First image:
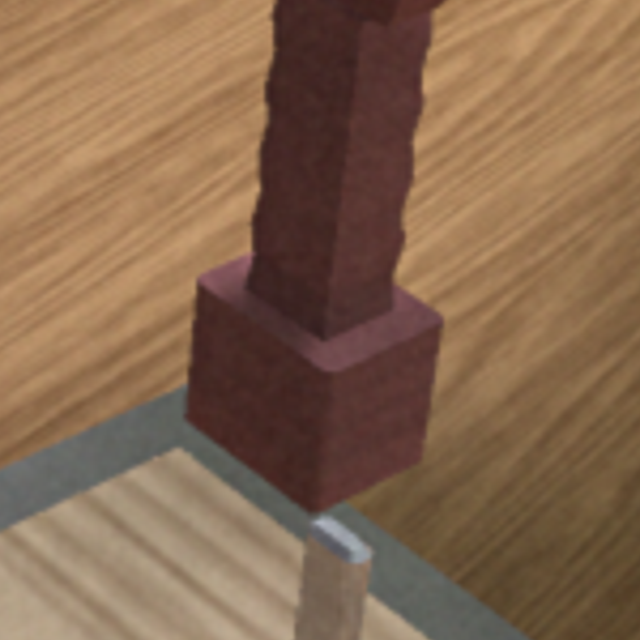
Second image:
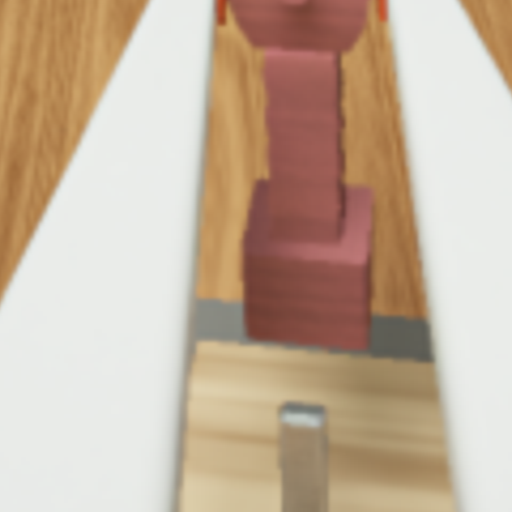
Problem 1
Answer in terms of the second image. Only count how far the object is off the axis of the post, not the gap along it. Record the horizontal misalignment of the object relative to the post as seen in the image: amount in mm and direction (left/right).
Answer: 1.5 mm right
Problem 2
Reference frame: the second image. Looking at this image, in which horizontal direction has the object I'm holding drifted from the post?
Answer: To the right.
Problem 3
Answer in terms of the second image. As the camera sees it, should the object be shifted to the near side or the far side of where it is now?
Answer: the near side
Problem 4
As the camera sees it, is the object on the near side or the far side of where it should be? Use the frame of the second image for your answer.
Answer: the far side
